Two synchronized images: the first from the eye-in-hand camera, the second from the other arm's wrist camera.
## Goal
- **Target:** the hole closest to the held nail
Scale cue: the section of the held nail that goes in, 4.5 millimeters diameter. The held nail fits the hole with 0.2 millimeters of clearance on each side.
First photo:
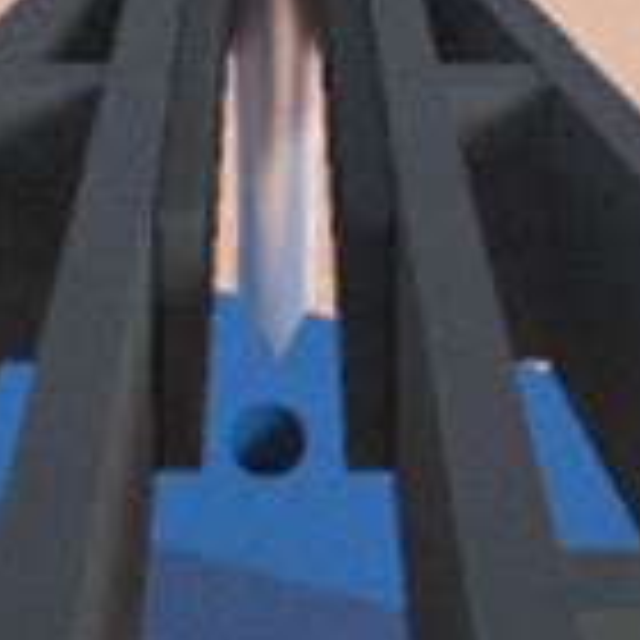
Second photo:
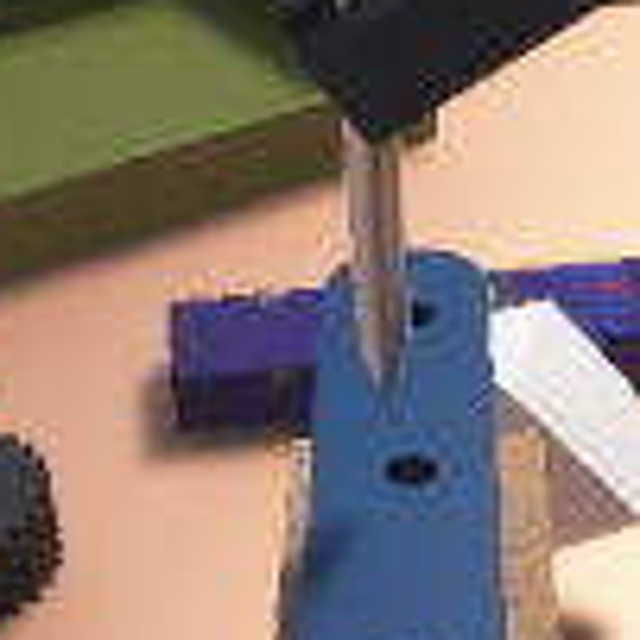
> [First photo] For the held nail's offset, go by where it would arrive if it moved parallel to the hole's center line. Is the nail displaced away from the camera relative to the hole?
Yes
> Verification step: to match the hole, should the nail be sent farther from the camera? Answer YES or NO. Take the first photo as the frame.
NO
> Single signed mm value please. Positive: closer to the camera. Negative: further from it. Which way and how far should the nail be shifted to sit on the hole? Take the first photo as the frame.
1.7
